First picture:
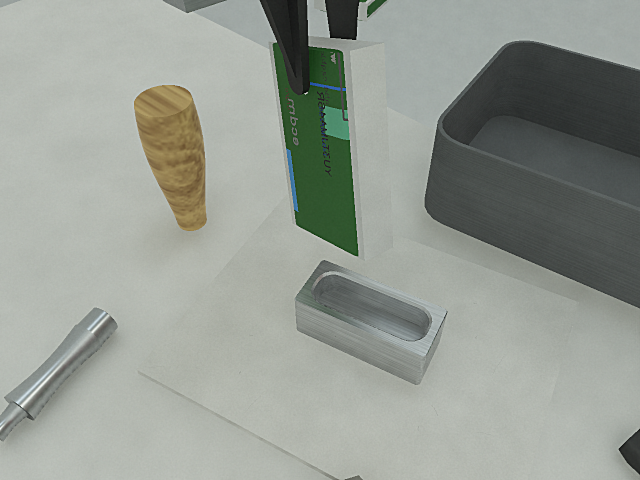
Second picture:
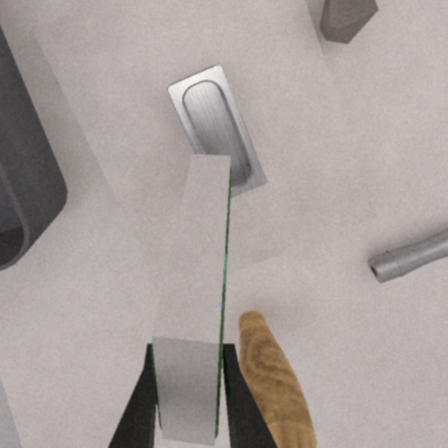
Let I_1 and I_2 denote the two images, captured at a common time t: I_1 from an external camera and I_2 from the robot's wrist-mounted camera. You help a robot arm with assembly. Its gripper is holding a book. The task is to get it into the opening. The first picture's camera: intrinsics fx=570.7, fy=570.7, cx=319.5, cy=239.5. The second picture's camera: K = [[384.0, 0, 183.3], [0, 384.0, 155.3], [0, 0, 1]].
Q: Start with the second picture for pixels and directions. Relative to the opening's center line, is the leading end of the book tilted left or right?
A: Right

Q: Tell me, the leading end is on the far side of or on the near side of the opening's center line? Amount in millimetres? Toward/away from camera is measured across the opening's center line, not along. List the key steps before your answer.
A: The second picture: leading end at (210, 205), opening at (218, 136)
The first picture: leading end at (339, 234), opening at (370, 304)
Let g be the gap along the axis, d the offset away from the second picture's camera, and s the offset to the right in the second picture
s ≈ -14.0 mm
In the second picture it looks 28.6 mm out along the axis: 0.2 g + 0.97 d + 0.17 s = 28.6
In the first picture it looks 32.7 mm out along the axis: 0.6 g + 0.37 d - 0.71 s = 32.7
Solving: g = 20.9 mm, d = 27.6 mm
Answer: 27.6 mm to the far side

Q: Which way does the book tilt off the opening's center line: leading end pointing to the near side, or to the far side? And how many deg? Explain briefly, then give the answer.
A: Leading end at (210, 205)
50 mm back along its center line: (200, 286)
If it were straight, that would be at (219, 252)
The difference has a component of 31.8 px to the far side
At about 2.41 px/mm, that's 31.8 / 2.41 = 13.2 mm
Its rear end leans asin(13.2 / 50) = 15° that way, so its leading end points to the near side
Answer: 15 degrees to the near side

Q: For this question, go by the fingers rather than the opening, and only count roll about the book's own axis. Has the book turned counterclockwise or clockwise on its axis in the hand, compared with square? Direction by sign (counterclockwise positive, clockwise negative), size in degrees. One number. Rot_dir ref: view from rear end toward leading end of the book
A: 1

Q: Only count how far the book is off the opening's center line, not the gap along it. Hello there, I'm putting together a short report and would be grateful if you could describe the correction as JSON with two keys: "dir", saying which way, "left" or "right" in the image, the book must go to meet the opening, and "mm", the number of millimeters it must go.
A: {"dir": "right", "mm": 14.0}

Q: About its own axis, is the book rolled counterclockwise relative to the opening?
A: No

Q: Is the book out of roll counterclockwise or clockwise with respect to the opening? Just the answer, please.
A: Clockwise
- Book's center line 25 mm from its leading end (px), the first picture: (334, 187)
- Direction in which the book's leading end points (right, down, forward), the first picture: [0.10, 0.88, 0.46]
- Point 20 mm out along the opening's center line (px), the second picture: (222, 144)
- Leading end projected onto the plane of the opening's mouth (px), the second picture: (207, 191)
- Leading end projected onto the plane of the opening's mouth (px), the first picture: (338, 262)

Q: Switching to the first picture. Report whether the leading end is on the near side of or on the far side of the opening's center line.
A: Far side
